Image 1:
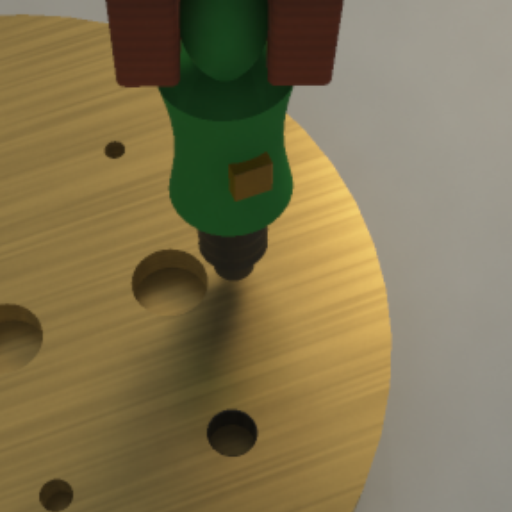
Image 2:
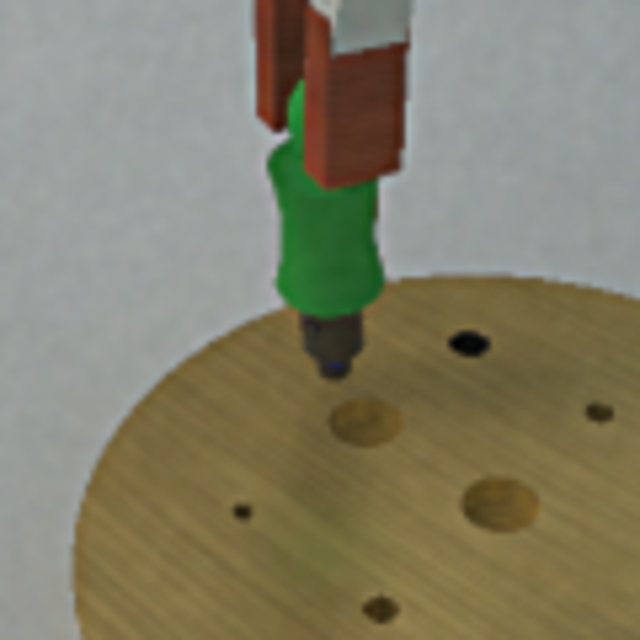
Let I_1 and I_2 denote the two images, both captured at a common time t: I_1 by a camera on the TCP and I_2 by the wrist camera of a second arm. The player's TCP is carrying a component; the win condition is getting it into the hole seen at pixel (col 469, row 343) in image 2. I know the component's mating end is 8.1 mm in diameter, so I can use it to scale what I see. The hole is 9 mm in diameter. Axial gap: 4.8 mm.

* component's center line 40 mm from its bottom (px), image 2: (327, 218)
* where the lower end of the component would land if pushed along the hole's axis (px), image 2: (334, 386)
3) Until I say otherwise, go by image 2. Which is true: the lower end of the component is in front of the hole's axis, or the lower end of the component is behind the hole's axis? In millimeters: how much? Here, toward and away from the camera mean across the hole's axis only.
in front, 16.8 mm
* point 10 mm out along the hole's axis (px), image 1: (232, 412)
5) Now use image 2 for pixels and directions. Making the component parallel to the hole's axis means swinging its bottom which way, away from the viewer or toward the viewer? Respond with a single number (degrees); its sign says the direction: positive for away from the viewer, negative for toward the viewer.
-4
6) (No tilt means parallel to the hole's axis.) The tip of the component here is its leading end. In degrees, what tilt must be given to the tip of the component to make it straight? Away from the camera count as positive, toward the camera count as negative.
-4°
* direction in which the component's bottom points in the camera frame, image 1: [0.07, 0.46, 0.88]
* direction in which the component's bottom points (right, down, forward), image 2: [0.05, 0.87, 0.50]
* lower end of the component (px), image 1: (234, 265)
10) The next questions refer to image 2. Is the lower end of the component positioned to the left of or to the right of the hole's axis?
left
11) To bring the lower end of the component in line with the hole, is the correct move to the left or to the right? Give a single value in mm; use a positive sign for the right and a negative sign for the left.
28.7
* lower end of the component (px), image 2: (334, 369)
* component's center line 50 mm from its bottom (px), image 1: (226, 80)
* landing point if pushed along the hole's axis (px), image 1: (233, 278)
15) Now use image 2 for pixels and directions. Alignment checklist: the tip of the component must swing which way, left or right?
left
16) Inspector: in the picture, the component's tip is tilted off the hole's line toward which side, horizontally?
Right
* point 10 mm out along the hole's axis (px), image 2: (472, 308)
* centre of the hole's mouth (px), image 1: (232, 432)
